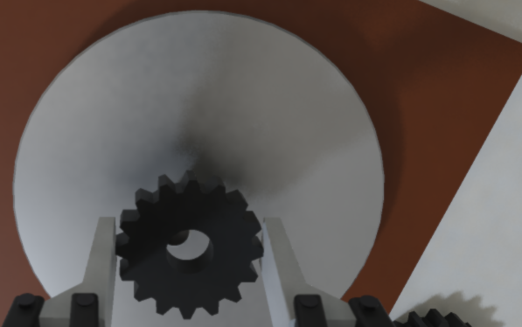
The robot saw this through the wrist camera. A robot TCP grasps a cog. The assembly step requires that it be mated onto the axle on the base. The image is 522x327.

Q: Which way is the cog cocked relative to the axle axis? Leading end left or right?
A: left

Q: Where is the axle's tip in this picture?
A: (174, 232)

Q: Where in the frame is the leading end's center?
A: (186, 238)

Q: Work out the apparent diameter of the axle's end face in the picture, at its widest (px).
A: 29

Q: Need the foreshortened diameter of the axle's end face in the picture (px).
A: 28

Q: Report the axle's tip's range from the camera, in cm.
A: 21.3 cm

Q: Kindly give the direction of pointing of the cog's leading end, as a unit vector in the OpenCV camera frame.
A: [-0.01, -0.29, 0.96]

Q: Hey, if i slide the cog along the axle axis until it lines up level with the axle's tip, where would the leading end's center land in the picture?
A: (185, 230)
